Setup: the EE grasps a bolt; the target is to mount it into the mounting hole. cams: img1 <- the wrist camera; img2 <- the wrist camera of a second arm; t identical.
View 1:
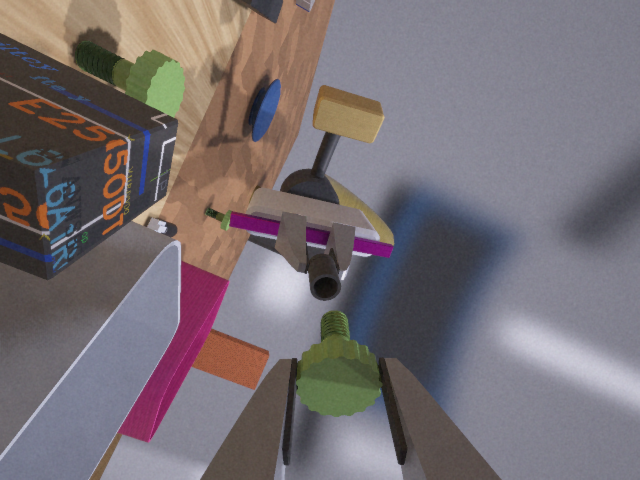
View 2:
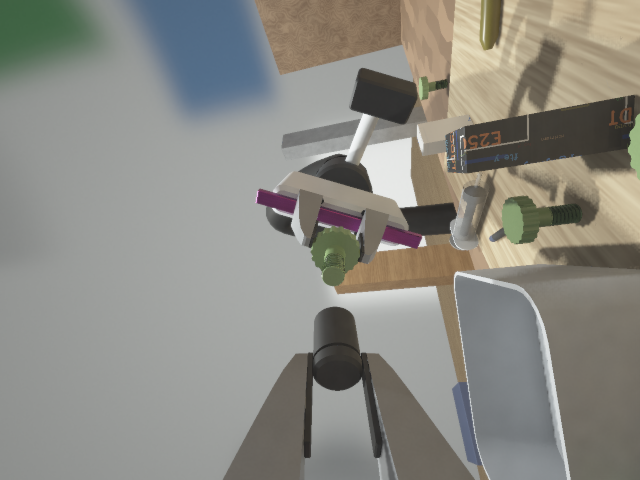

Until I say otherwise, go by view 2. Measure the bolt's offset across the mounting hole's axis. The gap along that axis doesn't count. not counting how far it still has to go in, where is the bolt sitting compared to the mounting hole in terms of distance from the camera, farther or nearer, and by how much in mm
nearer, 2.9 mm
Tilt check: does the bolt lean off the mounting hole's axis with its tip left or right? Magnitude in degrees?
left, 5°
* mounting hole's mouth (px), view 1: (325, 287)
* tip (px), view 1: (334, 320)
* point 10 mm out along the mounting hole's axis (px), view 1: (328, 298)
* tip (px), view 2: (333, 276)
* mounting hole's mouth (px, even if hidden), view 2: (334, 323)
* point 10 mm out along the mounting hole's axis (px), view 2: (333, 307)
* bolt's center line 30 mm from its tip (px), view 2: (335, 250)
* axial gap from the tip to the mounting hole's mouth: 30.2 mm
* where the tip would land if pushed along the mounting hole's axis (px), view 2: (336, 317)
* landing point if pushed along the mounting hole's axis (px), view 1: (326, 283)
